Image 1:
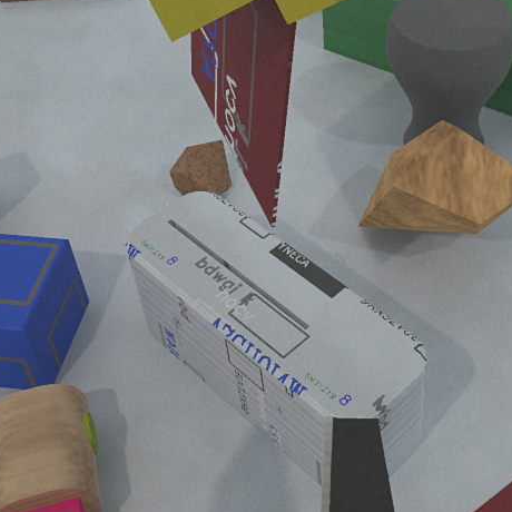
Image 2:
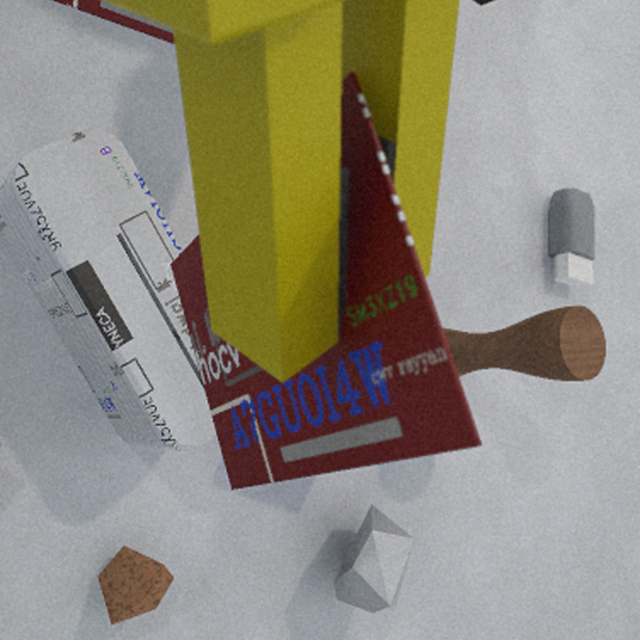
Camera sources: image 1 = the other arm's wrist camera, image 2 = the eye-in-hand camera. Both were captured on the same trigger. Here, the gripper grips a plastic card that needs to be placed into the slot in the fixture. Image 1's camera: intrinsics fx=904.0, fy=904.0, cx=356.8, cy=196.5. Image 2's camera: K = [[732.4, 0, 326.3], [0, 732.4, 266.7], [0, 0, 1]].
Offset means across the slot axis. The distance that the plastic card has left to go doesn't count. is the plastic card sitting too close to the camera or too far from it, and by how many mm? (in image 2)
too close to the camera, 6.8 mm

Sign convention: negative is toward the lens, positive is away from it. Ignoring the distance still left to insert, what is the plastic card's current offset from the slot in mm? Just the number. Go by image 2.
-6.8

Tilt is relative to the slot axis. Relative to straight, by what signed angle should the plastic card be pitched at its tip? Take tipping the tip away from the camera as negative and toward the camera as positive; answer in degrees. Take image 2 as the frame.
+5°

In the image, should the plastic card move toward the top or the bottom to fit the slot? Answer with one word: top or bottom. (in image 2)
top

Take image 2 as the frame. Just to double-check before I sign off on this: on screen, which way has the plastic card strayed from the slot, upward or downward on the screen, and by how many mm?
Downward, 13.7 mm

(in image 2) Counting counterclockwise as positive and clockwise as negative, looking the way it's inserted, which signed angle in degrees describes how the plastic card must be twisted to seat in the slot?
20°

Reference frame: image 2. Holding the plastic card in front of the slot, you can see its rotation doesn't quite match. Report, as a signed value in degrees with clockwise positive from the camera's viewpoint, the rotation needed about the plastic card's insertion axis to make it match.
-20 degrees

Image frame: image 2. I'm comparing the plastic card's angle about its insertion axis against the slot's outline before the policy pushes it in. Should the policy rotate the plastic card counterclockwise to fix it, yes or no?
Yes.

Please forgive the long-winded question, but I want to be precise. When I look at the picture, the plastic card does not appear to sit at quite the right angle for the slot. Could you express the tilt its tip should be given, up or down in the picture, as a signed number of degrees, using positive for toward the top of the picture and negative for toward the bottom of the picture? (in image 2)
+10°

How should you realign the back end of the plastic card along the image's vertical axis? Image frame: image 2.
Tilt it down

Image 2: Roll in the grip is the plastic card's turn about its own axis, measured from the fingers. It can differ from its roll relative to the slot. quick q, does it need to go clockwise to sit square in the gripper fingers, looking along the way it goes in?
no

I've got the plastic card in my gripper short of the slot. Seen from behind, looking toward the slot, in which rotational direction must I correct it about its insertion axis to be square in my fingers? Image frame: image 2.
Counter-clockwise

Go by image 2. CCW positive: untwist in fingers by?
+19°
